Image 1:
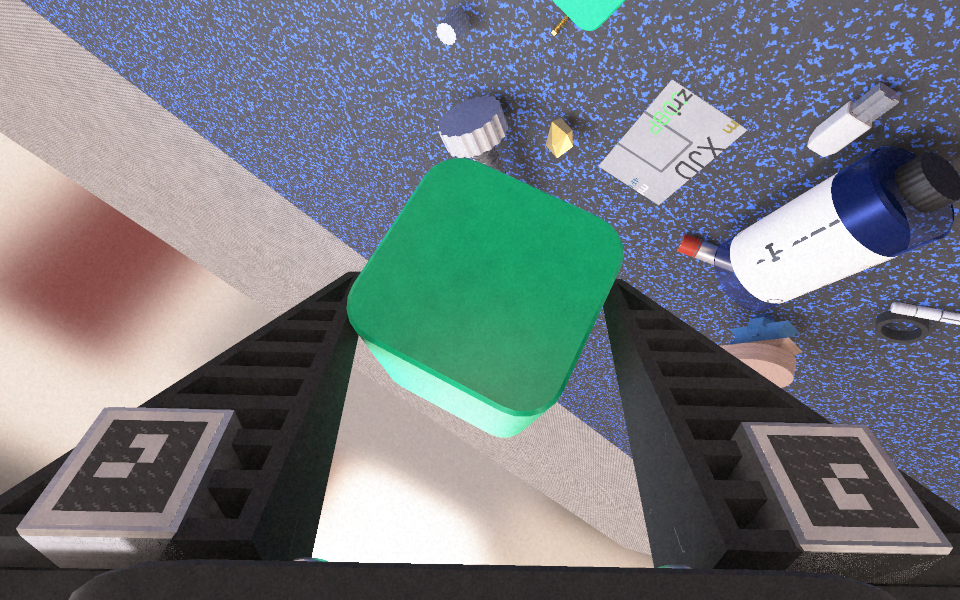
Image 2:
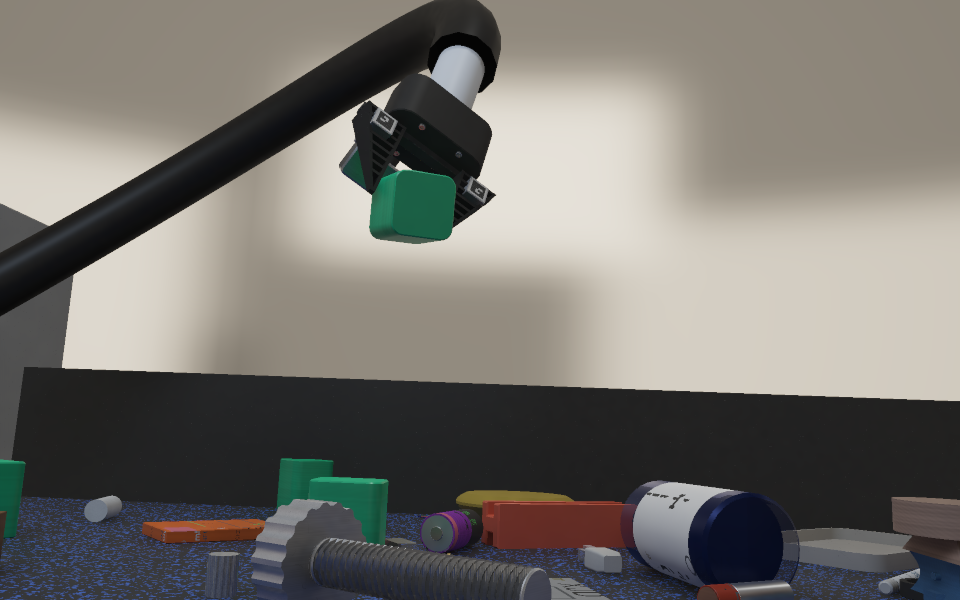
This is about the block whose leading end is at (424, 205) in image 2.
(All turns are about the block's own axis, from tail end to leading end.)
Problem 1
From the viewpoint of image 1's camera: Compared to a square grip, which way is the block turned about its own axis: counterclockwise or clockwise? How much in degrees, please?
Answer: clockwise, 26°
